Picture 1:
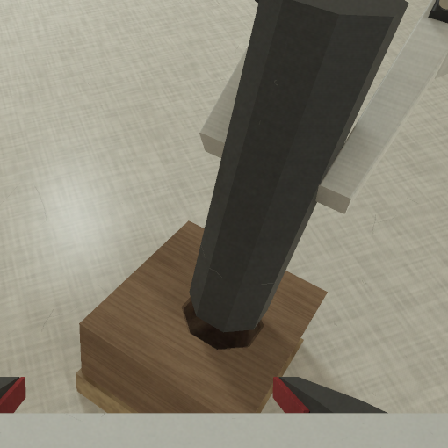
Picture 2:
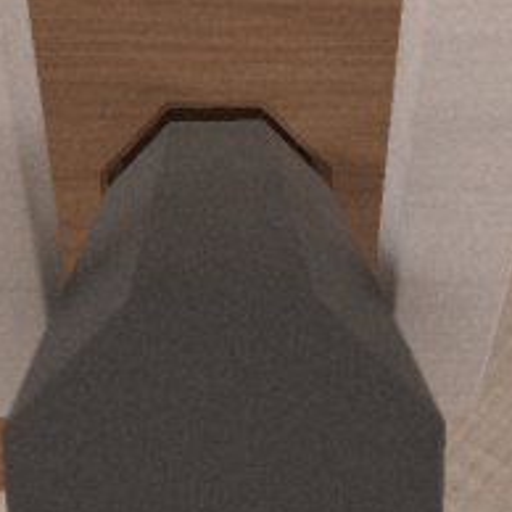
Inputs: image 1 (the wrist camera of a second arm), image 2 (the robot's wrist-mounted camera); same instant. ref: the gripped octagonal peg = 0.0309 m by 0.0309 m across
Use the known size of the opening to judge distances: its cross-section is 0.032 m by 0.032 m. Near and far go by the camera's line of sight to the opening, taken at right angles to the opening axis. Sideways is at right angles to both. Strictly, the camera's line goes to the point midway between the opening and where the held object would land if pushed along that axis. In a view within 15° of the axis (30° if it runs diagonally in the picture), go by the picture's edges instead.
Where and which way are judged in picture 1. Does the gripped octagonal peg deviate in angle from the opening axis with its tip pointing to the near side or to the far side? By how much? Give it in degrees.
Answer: 0°
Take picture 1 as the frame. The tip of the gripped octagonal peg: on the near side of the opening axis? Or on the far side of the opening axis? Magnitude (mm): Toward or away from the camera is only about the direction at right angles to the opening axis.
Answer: 0 mm
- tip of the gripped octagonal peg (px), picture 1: (228, 301)
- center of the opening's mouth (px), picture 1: (222, 316)
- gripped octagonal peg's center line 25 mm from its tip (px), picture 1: (242, 259)
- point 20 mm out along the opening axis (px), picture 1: (232, 286)
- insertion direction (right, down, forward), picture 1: [-0.09, 0.64, 0.76]
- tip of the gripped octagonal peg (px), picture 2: (219, 232)
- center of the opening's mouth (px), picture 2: (217, 218)
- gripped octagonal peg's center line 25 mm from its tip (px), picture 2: (220, 267)
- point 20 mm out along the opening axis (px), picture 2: (217, 243)
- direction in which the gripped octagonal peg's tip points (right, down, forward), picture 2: [-0.03, -0.30, 0.95]
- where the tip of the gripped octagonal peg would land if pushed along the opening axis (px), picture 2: (219, 219)
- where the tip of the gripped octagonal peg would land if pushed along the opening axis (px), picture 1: (222, 316)
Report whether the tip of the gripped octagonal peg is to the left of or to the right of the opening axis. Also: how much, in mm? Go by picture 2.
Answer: 0 mm
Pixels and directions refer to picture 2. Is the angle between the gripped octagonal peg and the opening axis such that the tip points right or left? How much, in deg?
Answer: 0°
